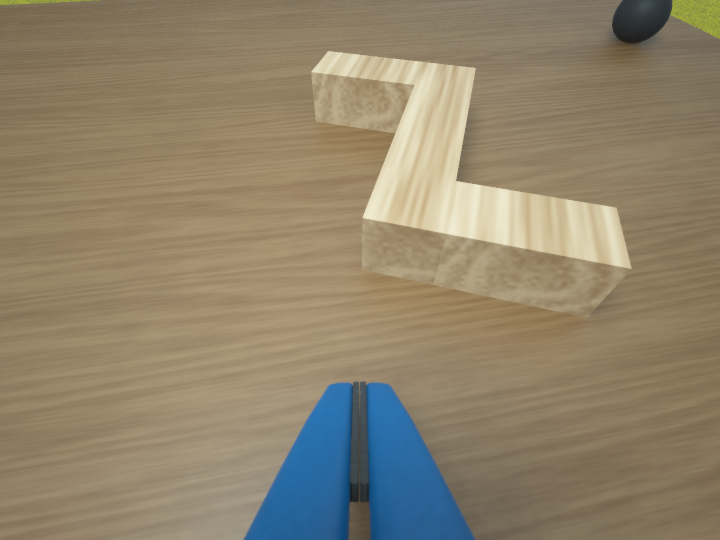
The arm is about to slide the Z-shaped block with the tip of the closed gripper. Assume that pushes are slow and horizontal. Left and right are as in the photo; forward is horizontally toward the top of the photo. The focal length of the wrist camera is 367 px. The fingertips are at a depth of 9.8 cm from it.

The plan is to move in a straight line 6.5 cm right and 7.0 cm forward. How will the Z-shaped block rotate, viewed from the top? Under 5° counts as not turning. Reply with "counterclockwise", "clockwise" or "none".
counterclockwise

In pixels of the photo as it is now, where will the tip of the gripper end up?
(527, 212)
